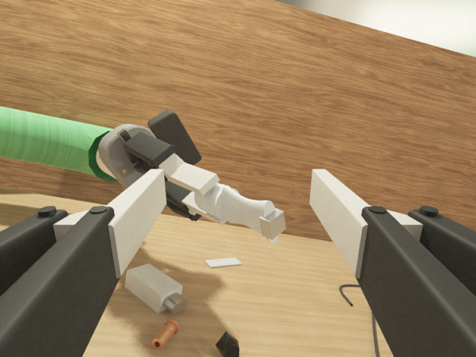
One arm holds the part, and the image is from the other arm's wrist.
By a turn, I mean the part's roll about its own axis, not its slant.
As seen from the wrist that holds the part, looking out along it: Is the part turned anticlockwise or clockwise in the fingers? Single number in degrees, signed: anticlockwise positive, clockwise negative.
17

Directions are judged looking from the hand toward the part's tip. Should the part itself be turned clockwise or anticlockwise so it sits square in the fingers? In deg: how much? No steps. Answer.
clockwise, 17°

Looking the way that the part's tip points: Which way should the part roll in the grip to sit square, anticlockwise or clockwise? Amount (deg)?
clockwise, 17°
